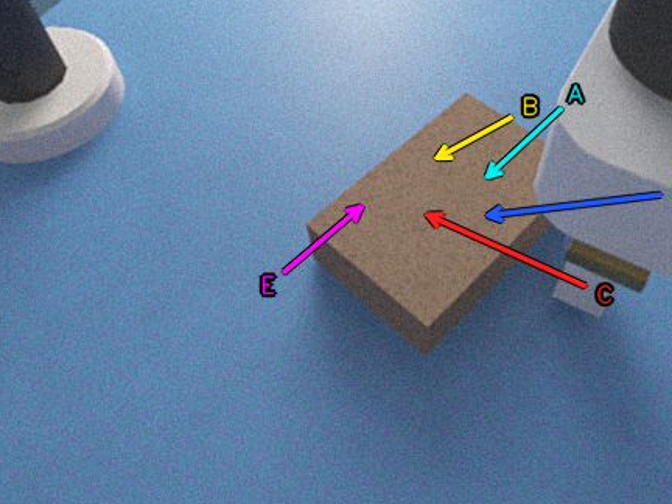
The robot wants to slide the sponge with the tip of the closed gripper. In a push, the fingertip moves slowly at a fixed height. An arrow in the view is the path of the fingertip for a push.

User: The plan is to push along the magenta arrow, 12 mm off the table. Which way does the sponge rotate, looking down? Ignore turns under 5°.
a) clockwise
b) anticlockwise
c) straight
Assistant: a
